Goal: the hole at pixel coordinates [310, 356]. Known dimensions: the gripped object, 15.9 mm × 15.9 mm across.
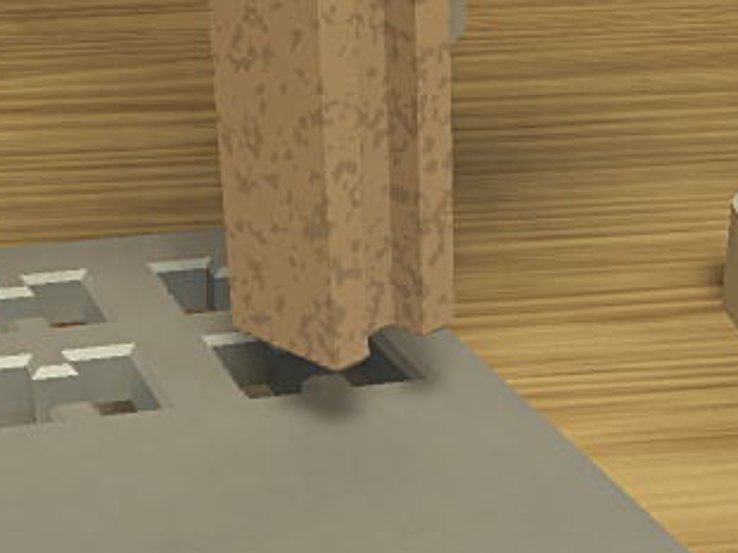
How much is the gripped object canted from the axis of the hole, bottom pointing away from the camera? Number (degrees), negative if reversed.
2.9
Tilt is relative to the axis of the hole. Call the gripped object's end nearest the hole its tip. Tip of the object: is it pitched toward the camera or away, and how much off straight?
Away, 2.9°
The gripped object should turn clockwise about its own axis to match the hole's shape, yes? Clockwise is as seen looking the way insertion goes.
Yes
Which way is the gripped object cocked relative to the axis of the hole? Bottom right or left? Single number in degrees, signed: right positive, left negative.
2.9
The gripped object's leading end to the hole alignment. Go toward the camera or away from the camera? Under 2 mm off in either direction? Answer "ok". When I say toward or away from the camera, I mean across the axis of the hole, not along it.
Away
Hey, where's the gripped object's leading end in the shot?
(343, 330)
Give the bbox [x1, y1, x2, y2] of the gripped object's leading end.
[252, 294, 433, 369]
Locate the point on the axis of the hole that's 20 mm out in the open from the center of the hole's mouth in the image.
(310, 178)
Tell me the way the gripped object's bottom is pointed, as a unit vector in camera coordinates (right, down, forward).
[0.05, 0.87, 0.50]
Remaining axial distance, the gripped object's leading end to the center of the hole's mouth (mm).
8.5 mm
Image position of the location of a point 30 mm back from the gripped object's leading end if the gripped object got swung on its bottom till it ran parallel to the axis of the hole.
(345, 28)
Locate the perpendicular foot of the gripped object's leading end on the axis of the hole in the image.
(310, 283)
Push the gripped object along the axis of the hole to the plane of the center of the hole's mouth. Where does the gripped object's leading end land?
(342, 408)
